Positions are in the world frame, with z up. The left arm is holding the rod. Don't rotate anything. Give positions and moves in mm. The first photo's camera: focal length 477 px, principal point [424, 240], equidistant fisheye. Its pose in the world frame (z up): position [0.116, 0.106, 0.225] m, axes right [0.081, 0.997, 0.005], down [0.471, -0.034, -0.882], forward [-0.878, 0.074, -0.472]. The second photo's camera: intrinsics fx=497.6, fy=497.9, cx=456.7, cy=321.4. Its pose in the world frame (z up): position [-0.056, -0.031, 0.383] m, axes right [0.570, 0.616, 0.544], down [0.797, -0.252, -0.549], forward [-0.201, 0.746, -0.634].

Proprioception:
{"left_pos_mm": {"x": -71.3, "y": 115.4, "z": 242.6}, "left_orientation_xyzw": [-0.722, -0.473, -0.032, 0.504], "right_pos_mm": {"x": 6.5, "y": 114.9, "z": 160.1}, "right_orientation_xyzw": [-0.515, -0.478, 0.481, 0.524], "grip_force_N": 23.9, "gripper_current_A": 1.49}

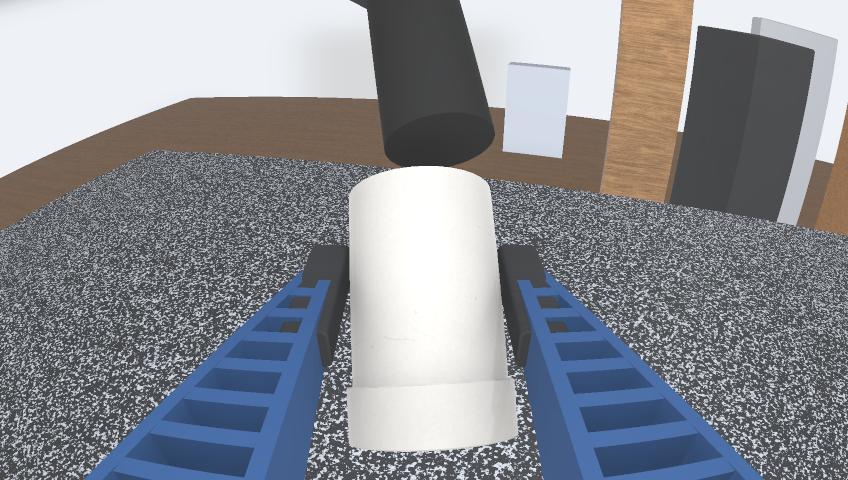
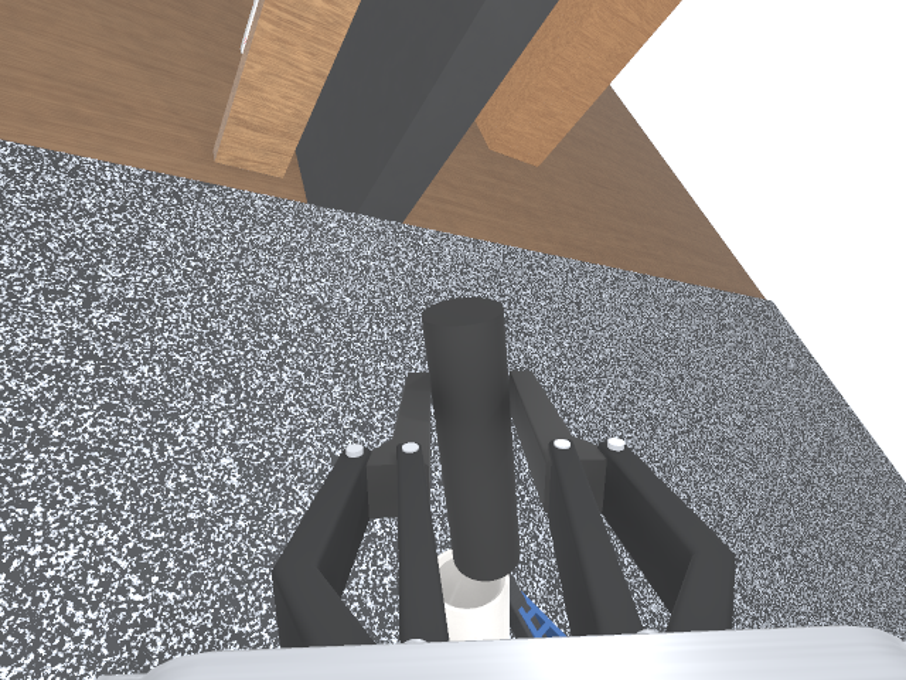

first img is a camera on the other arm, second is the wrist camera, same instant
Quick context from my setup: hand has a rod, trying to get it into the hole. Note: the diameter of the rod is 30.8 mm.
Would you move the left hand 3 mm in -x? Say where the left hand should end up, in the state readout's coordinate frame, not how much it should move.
{"x": -74.3, "y": 115.4, "z": 242.6}
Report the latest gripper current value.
1.49 A
